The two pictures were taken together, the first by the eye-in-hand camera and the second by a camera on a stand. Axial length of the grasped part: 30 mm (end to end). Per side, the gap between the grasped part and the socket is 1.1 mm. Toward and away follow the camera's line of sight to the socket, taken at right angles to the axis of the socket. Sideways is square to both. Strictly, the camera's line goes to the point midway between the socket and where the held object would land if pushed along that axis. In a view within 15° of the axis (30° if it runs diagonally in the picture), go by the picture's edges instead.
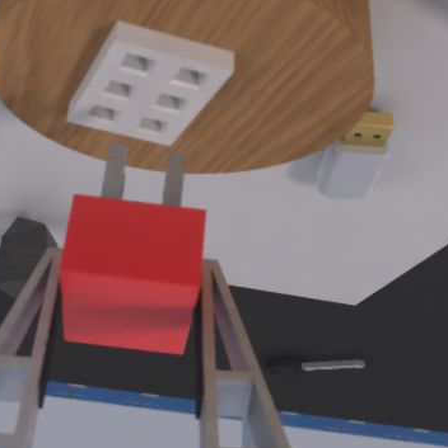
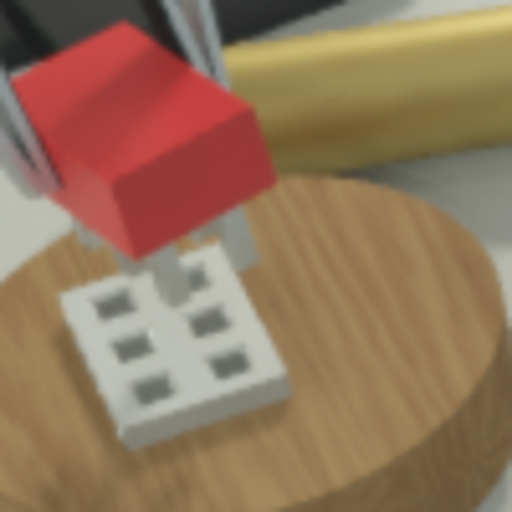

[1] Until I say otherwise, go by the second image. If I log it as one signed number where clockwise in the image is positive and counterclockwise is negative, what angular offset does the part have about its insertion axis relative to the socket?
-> -16.7°
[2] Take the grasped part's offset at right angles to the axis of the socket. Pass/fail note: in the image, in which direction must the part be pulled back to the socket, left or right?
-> Left
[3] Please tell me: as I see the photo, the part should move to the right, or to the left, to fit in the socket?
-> To the left
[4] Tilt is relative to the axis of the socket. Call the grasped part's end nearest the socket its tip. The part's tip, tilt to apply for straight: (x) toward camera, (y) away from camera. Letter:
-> y
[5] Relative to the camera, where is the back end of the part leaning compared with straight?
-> Away from the camera
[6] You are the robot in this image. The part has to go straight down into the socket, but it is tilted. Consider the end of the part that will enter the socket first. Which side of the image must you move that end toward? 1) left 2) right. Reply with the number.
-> 1
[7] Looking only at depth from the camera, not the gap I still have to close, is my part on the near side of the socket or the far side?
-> It's on the near side.
